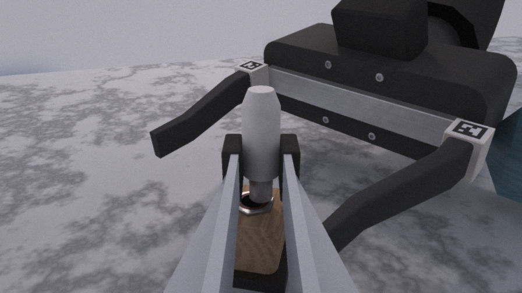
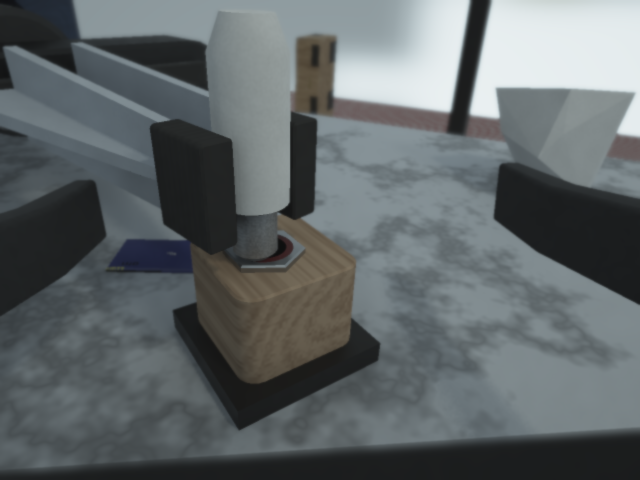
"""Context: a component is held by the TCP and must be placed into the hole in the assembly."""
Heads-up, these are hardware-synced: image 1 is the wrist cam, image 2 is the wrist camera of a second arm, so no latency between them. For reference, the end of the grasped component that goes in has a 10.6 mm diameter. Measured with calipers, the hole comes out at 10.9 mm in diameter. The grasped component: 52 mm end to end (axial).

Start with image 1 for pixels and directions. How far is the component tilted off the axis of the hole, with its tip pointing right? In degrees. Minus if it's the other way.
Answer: 0
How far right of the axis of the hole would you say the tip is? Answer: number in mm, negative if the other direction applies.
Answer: +3.6
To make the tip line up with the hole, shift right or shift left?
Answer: Left
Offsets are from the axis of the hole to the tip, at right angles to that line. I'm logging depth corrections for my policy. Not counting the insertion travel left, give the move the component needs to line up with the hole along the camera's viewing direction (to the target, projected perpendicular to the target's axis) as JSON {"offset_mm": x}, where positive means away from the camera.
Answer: {"offset_mm": -1.0}
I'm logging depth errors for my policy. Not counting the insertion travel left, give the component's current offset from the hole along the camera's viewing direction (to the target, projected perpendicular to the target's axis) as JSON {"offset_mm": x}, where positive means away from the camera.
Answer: {"offset_mm": 1.0}
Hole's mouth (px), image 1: (253, 200)
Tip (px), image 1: (261, 199)
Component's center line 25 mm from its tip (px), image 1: (261, 150)
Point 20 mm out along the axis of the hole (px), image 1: (252, 161)
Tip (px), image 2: (255, 253)
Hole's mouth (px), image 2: (264, 246)
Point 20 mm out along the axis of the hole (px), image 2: (262, 169)
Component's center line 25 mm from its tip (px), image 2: (252, 152)
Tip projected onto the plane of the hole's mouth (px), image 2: (255, 253)
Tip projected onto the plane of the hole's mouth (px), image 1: (261, 199)
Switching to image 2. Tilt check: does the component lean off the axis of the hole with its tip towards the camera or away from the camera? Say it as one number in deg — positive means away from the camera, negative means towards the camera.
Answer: 0
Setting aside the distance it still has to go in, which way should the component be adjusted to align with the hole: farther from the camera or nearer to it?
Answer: Farther
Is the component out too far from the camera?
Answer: No
